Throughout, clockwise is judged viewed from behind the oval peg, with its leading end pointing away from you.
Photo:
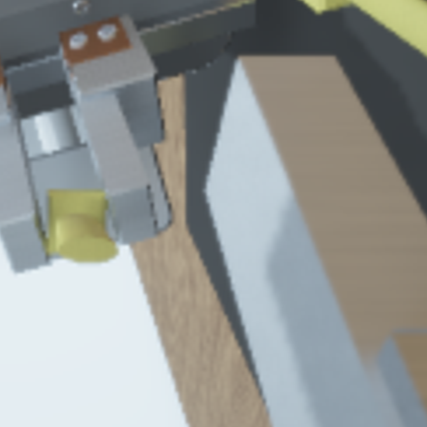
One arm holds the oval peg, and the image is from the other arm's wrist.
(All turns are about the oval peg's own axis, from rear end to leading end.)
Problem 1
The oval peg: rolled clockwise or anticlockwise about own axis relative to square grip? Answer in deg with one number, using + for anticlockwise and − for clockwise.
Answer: 15.7
